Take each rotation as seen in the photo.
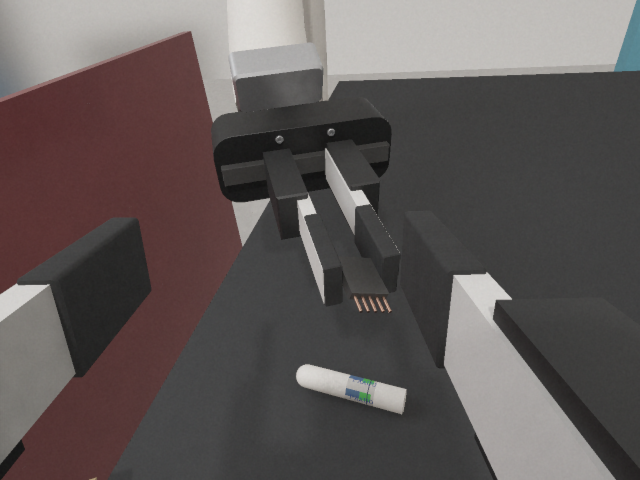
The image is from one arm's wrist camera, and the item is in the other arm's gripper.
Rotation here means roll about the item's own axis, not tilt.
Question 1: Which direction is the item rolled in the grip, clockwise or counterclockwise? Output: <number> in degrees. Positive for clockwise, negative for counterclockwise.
+19

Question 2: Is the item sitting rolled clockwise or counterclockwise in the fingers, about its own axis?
clockwise
